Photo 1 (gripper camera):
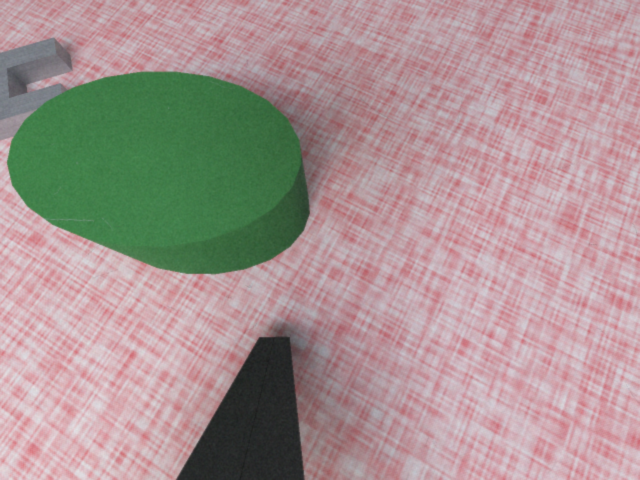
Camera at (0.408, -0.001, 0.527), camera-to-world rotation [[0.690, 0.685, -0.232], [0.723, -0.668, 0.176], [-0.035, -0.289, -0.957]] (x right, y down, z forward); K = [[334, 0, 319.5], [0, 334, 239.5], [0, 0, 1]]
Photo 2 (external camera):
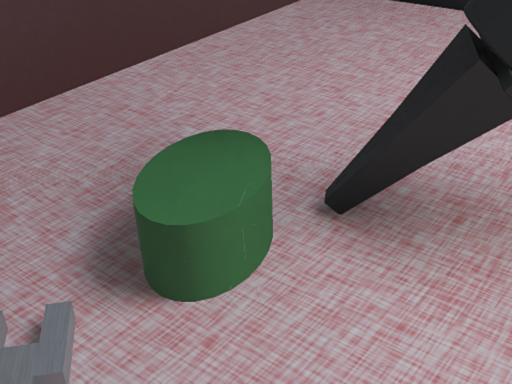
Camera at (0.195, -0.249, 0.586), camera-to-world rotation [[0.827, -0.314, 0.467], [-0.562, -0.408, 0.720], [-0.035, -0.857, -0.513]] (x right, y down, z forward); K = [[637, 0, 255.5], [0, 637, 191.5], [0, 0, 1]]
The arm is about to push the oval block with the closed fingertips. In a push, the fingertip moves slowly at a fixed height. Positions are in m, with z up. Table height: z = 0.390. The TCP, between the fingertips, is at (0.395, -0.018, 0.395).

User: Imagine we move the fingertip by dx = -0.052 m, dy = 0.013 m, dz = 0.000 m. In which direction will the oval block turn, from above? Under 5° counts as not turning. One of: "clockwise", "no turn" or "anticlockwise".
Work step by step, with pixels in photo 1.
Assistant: The push goes from (276, 347) to (217, 232).
In photo 1, it goes mostly up.
The center of mass is at (180, 181). Projected to the push's height, it's at (197, 198).
The push's line passes through the center of mass.
Pushing up, through the center of mass, slides it with almost no turn.
Answer: no turn
